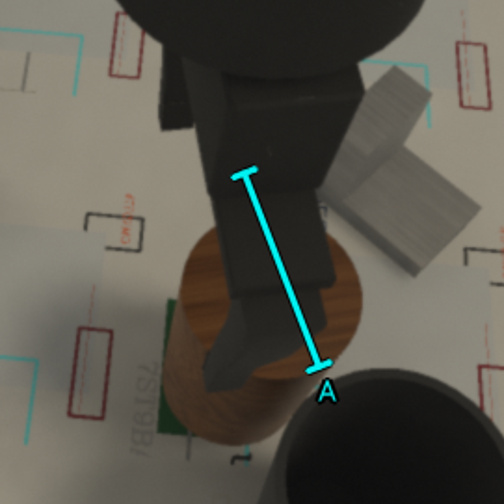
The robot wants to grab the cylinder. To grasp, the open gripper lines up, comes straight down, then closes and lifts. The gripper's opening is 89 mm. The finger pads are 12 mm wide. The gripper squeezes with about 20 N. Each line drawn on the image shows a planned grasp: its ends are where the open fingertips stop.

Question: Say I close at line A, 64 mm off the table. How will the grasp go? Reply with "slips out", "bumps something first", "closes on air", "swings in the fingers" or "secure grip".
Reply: bumps something first
